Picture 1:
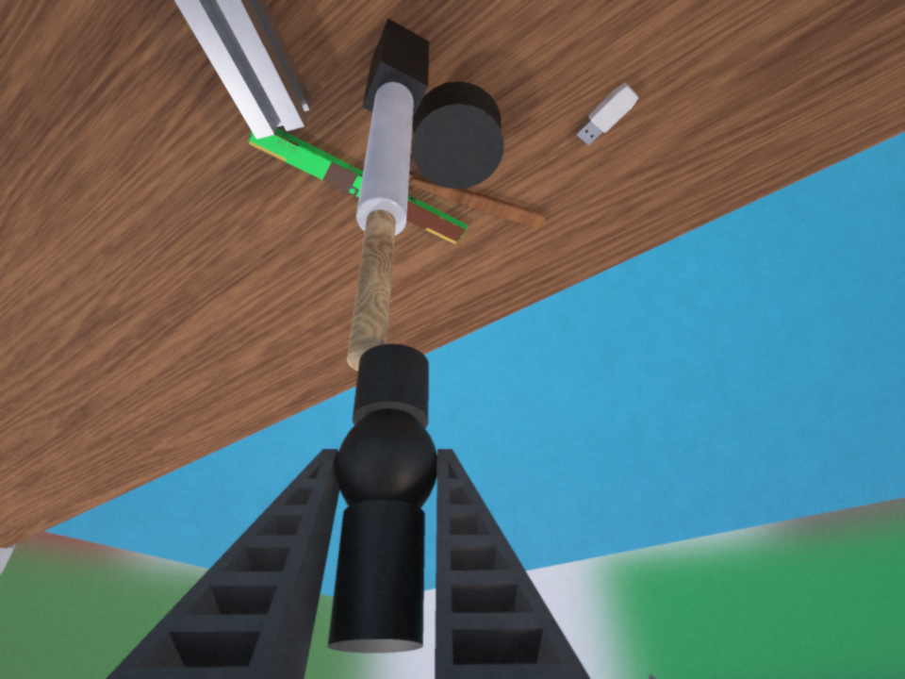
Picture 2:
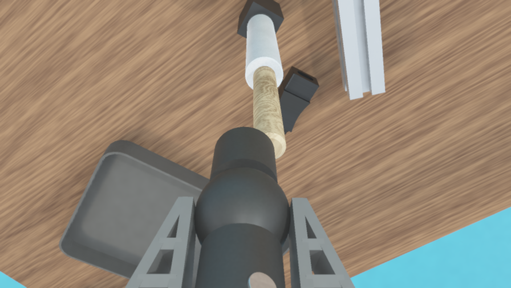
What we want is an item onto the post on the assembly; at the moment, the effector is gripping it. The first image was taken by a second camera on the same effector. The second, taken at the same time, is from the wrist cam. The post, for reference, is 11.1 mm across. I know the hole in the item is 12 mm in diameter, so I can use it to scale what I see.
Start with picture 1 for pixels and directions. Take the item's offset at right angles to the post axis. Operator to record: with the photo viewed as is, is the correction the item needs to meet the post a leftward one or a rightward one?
Leftward

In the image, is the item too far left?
No

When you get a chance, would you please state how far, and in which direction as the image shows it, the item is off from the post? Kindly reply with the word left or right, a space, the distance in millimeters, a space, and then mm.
right 8.3 mm

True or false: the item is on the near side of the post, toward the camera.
True

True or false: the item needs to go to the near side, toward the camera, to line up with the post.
False
